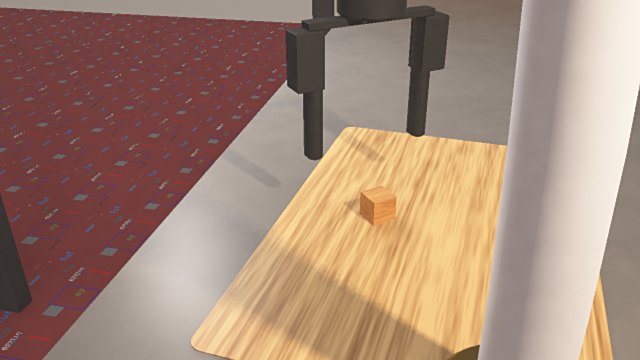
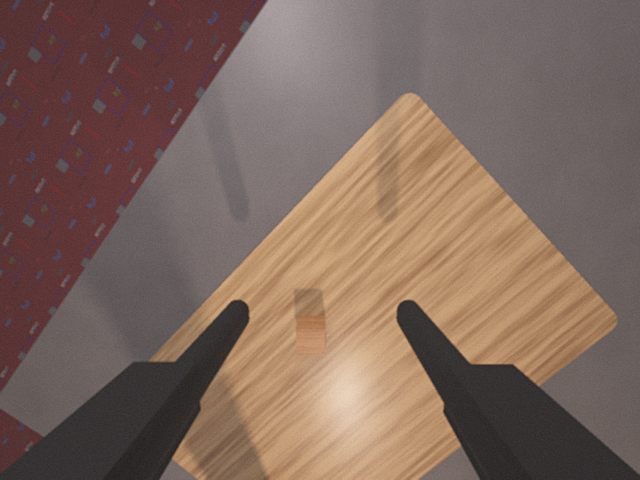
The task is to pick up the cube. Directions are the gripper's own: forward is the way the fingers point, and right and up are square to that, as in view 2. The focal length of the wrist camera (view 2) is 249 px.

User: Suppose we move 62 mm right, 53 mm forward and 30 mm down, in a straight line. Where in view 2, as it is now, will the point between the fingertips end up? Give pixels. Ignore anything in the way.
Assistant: [396, 318]

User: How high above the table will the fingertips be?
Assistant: -1 mm

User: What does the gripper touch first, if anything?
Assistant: The cube
